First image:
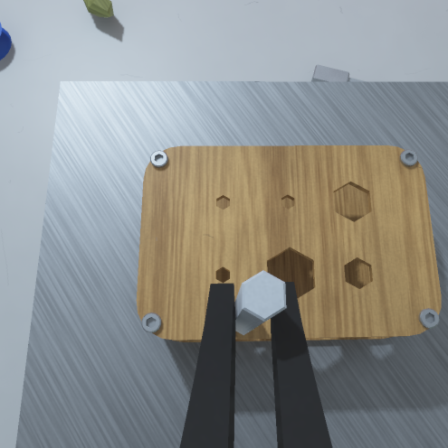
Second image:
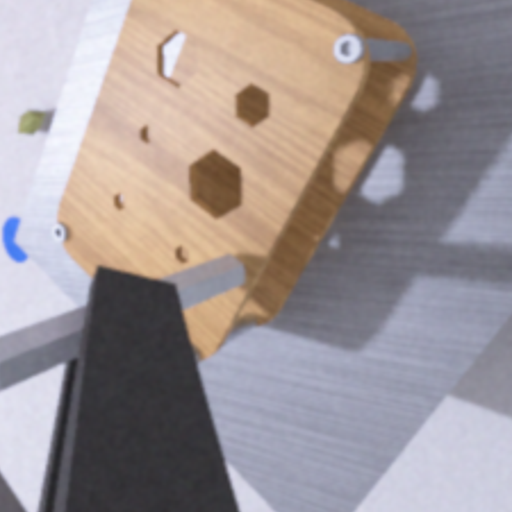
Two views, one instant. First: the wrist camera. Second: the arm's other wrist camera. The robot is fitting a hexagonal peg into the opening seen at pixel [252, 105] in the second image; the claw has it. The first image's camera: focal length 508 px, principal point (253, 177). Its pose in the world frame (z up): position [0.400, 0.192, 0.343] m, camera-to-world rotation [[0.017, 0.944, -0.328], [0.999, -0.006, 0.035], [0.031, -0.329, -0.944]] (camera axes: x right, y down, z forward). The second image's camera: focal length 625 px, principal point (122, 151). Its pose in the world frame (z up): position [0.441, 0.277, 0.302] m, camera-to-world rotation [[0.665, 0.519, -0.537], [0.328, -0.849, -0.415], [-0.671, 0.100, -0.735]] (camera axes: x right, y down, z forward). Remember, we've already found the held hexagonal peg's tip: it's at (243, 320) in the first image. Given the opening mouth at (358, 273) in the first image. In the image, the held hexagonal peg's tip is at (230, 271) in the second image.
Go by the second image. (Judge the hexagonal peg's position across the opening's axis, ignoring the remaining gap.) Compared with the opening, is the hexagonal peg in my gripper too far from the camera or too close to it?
It's too far from the camera.
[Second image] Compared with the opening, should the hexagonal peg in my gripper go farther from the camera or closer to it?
It should go closer to the camera.
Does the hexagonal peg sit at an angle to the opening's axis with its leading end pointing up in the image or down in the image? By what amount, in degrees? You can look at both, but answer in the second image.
down, 1°
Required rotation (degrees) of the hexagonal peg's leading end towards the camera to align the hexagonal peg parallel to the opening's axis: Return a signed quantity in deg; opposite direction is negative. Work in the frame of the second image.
2
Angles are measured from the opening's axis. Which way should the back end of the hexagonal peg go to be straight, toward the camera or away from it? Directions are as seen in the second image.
Away from the camera, by 2°.
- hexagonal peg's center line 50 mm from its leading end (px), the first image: (254, 307)
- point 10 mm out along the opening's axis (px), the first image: (365, 268)
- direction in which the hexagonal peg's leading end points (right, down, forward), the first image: [-0.07, 0.33, 0.94]
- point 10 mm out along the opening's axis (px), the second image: (229, 107)
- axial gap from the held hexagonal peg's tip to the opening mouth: 1.5 mm
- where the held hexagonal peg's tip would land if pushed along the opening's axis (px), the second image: (233, 269)
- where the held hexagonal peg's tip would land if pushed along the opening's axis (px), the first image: (243, 320)
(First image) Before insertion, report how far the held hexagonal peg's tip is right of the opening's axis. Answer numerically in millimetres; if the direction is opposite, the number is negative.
-39.3
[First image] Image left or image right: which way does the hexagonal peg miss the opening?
Image left
